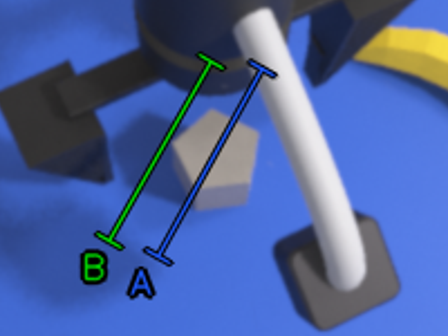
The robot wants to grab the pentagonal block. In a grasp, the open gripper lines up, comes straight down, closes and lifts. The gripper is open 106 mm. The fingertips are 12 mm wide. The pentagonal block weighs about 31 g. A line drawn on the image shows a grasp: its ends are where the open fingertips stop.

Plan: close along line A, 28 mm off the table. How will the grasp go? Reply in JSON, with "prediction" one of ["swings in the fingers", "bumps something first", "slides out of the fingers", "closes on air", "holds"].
{"prediction": "holds"}
